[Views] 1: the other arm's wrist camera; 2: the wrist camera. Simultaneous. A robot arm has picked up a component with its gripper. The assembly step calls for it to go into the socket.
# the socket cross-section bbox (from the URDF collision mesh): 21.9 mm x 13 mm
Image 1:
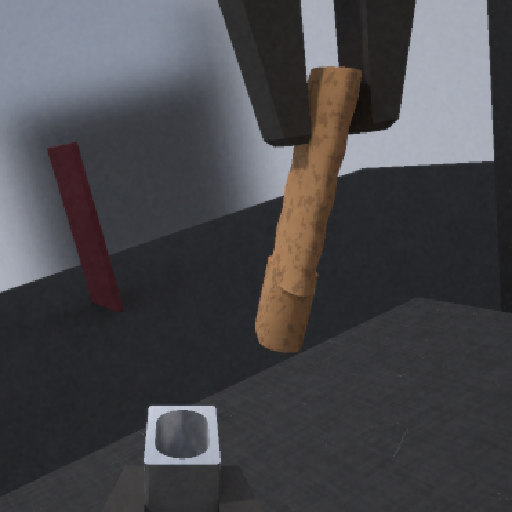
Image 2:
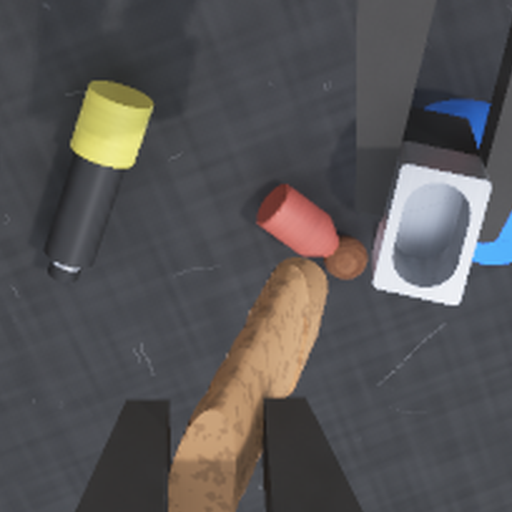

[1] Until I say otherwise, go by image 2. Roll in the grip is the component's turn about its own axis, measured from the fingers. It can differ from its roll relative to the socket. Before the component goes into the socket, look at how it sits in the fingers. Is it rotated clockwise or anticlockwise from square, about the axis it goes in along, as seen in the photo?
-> It's rotated clockwise from square.
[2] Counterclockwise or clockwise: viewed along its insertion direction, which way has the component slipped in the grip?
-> It has slipped clockwise in the grip.
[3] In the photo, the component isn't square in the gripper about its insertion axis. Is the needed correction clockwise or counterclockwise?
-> Counterclockwise
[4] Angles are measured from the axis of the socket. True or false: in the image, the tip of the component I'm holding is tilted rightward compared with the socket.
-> True
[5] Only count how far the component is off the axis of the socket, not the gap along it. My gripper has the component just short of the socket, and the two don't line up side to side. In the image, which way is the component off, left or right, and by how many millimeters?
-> Left, 25.1 mm
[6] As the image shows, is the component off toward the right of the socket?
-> No
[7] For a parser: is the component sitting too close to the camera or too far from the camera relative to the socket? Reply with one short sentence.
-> It is too far from the camera.
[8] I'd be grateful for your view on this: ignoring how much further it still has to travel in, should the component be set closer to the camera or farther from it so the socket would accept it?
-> closer
